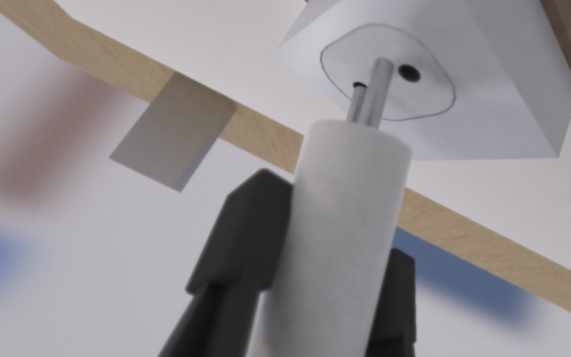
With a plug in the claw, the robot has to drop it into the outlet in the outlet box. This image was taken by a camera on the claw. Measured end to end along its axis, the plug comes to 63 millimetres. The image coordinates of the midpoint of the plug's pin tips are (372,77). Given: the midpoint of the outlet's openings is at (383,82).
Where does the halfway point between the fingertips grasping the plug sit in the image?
(332,230)
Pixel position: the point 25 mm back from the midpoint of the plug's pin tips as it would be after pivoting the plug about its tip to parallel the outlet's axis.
(323,166)
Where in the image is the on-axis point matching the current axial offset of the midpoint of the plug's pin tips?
(376,94)
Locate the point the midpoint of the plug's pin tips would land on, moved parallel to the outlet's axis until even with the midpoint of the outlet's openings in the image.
(379,63)
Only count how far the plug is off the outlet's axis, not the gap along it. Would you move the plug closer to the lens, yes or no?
No
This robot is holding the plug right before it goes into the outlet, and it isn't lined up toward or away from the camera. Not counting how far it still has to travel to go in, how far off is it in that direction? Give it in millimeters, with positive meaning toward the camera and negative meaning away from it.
+6 mm
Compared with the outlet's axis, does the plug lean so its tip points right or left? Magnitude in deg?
left, 13 deg
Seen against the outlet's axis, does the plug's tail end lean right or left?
right
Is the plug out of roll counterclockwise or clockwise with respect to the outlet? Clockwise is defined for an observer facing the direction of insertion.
counterclockwise
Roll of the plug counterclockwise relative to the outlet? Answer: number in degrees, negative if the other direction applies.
22
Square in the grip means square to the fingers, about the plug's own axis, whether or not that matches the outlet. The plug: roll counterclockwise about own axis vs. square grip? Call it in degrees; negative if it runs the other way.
20
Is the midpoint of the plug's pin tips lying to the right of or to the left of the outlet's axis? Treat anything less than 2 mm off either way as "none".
left
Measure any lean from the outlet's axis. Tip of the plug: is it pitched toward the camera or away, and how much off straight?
Toward, 9°
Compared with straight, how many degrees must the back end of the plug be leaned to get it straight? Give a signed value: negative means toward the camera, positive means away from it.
-9°
